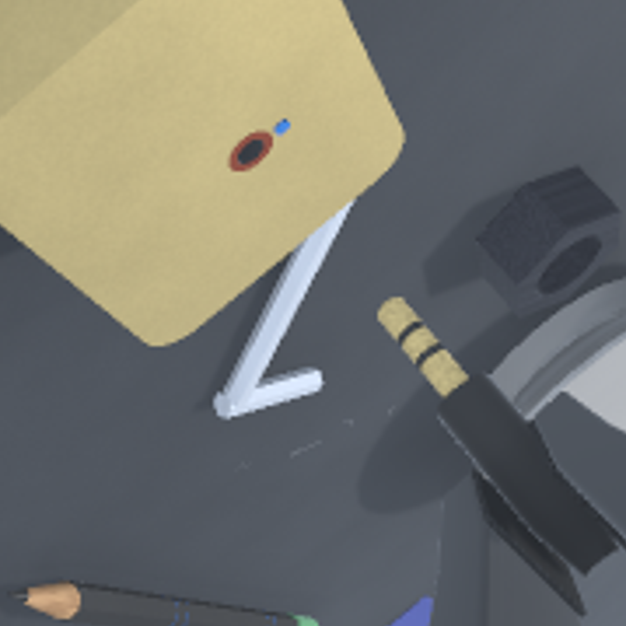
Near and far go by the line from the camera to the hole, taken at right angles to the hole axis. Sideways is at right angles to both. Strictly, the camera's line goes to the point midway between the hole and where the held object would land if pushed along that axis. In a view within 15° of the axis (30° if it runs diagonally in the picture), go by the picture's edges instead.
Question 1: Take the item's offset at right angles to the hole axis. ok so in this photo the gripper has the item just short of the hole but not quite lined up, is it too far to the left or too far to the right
too far to the right
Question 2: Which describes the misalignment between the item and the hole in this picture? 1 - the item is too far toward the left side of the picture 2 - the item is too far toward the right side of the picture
2
